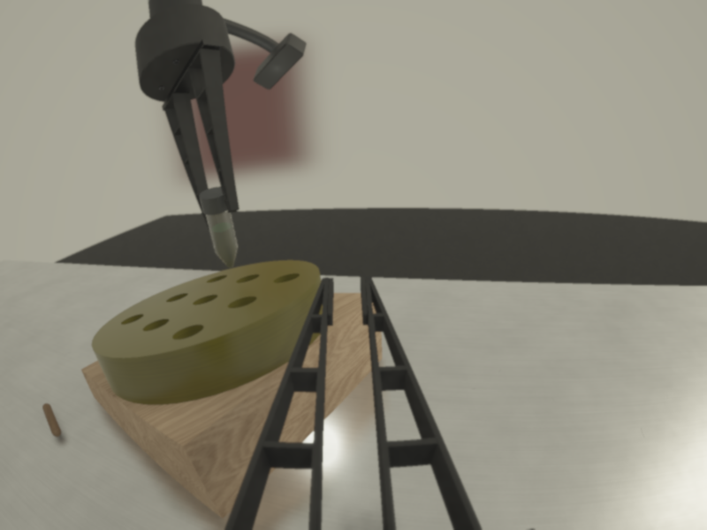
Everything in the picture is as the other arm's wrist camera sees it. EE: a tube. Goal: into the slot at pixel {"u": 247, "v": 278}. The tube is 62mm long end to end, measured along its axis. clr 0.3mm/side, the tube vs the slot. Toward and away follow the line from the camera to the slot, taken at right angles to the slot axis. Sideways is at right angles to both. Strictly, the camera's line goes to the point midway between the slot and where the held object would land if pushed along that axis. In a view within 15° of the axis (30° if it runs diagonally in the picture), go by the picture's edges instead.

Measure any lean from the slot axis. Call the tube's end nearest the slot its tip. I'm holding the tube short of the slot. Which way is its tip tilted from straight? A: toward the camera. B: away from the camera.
B
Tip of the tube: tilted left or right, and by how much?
Left by 2°
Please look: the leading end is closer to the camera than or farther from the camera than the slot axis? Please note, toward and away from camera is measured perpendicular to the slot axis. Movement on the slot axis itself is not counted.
Farther
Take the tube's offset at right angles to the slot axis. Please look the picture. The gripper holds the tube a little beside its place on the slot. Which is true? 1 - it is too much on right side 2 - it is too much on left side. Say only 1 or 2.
2
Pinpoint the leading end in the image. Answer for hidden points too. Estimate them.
(230, 266)
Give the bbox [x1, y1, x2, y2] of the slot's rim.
[236, 274, 259, 282]
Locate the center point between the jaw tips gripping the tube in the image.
(223, 219)
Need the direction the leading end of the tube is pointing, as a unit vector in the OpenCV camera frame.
[0.03, 0.82, 0.57]
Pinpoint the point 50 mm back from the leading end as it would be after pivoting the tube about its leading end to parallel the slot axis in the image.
(213, 203)
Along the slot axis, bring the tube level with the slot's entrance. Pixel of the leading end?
(234, 277)
